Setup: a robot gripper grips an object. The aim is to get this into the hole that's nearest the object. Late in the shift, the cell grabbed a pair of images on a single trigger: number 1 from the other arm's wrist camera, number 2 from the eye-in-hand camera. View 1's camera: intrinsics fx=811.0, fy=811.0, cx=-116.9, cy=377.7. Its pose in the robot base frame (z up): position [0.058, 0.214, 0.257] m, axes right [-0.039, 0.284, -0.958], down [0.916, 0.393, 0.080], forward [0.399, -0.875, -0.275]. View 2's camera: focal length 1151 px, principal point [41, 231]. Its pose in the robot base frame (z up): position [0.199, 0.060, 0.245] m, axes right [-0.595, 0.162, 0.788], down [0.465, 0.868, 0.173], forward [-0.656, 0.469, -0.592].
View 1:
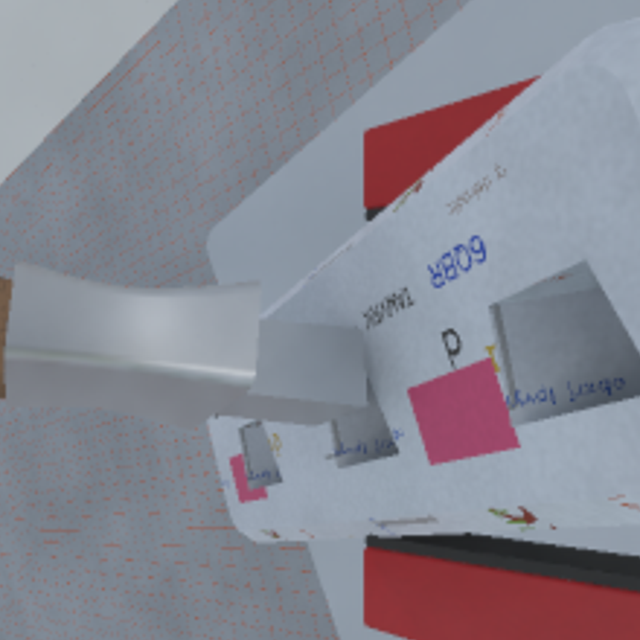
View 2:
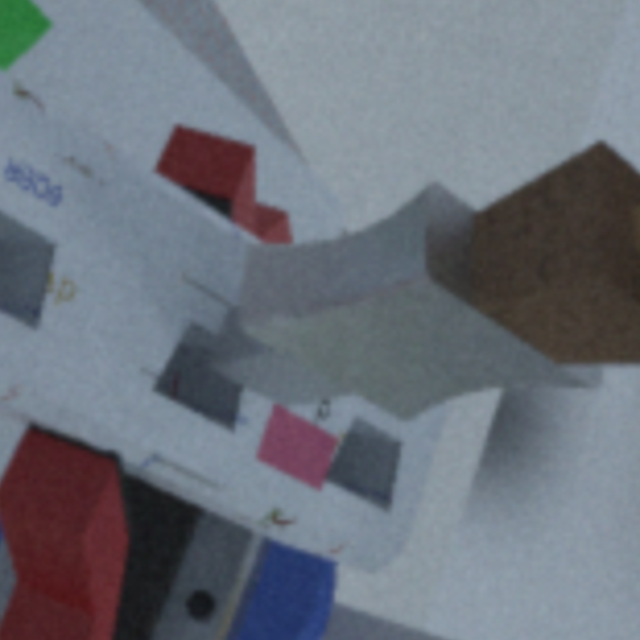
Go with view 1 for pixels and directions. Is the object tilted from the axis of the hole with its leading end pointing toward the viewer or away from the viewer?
toward
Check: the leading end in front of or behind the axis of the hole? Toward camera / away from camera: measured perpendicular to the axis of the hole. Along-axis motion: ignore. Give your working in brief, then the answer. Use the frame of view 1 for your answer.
View 1: leading end at [344, 378], hole at [353, 419]
View 2: leading end at [249, 356], hole at [207, 374]
Let g be the gap along the axis, d the offset away from view 1's camera, and s the offset downward in view 1
s ≈ -4.8 mm
In view 1 it looks 0.0 mm out along the axis: 0.91 g + 0.42 d + 0.01 s = 0.0
In view 2 it looks 4.8 mm out along the axis: 0.68 g - 0.69 d - 0.25 s = 4.8
Solving: g = 1.7 mm, d = -3.6 mm
Answer: in front
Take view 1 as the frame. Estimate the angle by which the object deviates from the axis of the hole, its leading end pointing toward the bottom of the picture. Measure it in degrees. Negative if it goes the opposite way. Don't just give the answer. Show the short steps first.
Leading end at [344, 378]
30 mm back along its center line: [76, 350]
If it were straight, that would be at [81, 422]
The difference has a component of 73.5 px toward the top of the picture
At about 8.38 px/mm, that's 73.5 / 8.38 = 8.8 mm
Its tail end leans asin(8.8 / 30) = 17° that way, so its leading end points toward the bottom of the picture
Answer: 17
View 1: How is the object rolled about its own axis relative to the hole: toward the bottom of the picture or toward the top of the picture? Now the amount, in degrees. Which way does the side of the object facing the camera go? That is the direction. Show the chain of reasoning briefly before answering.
Across its leading end, its midline runs from [342, 415] to [346, 342]
Matched to the hole, that would run from [342, 415] to [345, 342]
So it's rolled about 0°
Answer: 0 deg
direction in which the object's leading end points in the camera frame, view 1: [0.98, 0.11, -0.18]
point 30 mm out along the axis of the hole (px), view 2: [399, 411]
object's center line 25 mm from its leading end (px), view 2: [413, 315]
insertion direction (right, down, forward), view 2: [-0.56, -0.02, 0.83]
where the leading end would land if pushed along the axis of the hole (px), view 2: [240, 355]
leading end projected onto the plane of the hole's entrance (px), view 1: [359, 376]
